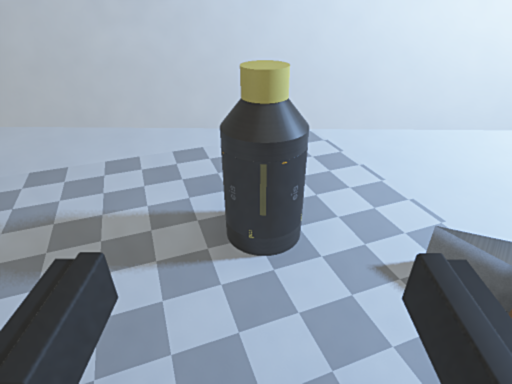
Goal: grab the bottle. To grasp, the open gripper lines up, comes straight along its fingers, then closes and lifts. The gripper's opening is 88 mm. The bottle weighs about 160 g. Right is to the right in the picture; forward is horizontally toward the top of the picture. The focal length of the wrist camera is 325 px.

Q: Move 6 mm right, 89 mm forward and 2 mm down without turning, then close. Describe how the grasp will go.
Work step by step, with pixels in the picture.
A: Open fingertips: [186, 153] and [351, 153]
Their height above the table: 77 mm
Way in: clear.
Between the pads: nothing. They close 4 mm short of it.
Answer: The fingers miss it, and close on air.

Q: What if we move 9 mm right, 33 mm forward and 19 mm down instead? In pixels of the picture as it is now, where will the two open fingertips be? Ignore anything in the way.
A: [174, 249] and [385, 250]

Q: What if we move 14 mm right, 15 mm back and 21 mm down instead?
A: [157, 366] and [458, 368]

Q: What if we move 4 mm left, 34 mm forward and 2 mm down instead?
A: [135, 215] and [360, 216]

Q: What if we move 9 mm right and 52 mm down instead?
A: [168, 372] and [399, 373]
